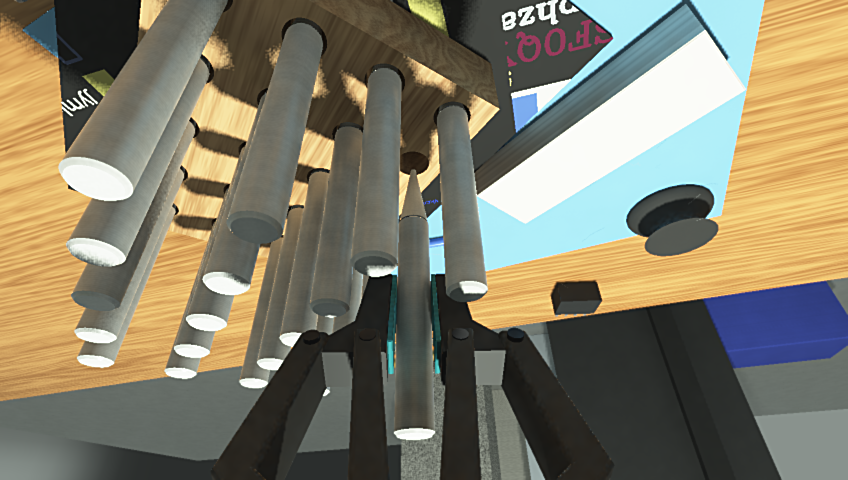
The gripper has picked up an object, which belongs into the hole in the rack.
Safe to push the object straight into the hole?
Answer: Yes. It's lined up and straight, so slide it straight in.
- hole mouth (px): (412, 163)
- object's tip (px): (413, 171)
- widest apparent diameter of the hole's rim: 33 px
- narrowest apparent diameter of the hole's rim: 24 px
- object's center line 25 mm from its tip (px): (413, 216)
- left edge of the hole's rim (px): (396, 163)
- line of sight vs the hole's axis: 45°
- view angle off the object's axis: 46°
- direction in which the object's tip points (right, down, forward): [-0.02, -0.82, 0.57]
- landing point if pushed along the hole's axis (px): (413, 164)
